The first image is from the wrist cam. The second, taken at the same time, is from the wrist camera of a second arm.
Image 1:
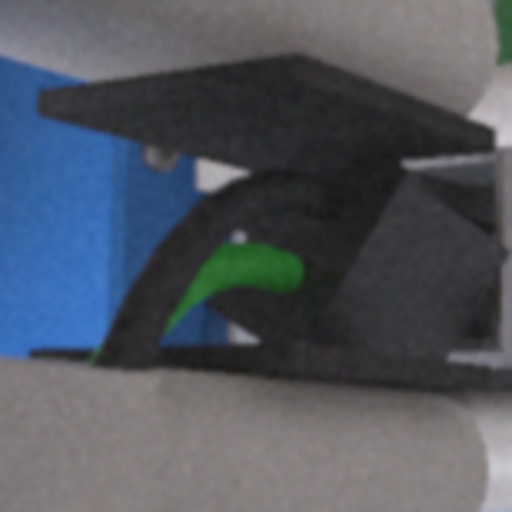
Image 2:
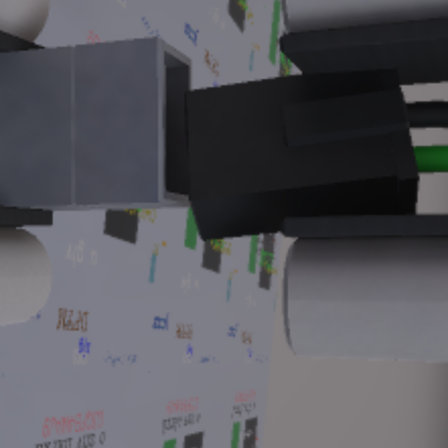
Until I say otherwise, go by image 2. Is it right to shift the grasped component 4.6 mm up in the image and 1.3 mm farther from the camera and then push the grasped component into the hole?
No. Tilt the grasped component's tail end 4.5° down in the image and 11.1° closer to the camera, pivoting on its tip. Turn it 29.1° counterclockwise, as seen from its tail end. Then make that move, and push it straight in.

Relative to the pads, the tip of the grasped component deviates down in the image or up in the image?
Down

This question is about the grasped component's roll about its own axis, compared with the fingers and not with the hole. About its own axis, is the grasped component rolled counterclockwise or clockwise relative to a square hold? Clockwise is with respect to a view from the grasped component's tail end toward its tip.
Clockwise

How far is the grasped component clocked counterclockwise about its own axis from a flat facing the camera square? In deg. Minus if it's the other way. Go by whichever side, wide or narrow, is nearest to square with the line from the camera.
-35.9
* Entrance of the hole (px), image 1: (450, 251)
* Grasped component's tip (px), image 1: (431, 303)
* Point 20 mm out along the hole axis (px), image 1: (308, 218)
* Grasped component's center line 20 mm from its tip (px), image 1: (325, 248)
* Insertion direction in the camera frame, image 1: [0.47, 0.05, 0.88]
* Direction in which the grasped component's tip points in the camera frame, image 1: [0.30, 0.15, 0.94]
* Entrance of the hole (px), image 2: (177, 126)
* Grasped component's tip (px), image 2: (191, 166)
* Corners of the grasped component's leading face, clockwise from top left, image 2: (183, 91), (194, 135), (200, 241), (188, 200)
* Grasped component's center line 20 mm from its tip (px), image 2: (373, 142)
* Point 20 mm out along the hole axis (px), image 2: (356, 114)
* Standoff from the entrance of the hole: 1.8 mm
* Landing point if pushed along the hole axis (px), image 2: (176, 166)
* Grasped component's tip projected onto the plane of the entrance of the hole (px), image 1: (442, 305)
